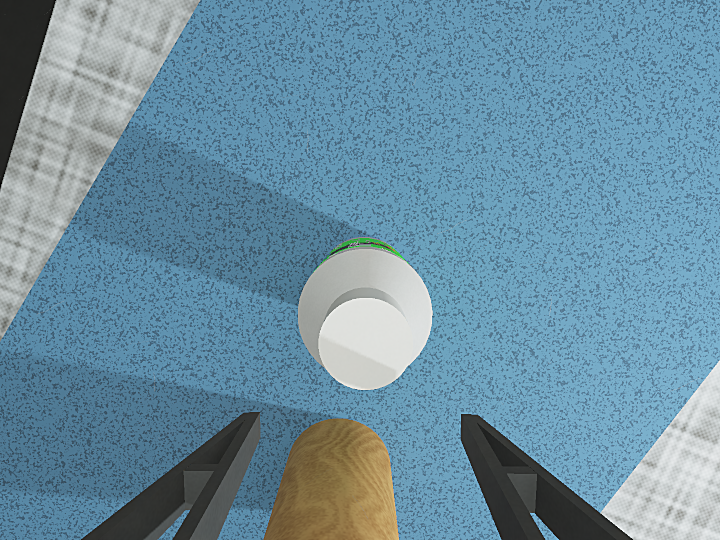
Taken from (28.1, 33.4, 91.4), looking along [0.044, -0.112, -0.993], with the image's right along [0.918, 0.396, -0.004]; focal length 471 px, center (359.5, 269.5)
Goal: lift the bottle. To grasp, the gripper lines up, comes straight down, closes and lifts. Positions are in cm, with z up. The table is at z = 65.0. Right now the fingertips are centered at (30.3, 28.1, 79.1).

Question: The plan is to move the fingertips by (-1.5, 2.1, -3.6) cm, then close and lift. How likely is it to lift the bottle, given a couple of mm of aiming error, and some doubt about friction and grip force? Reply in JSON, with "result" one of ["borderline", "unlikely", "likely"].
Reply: {"result": "borderline"}
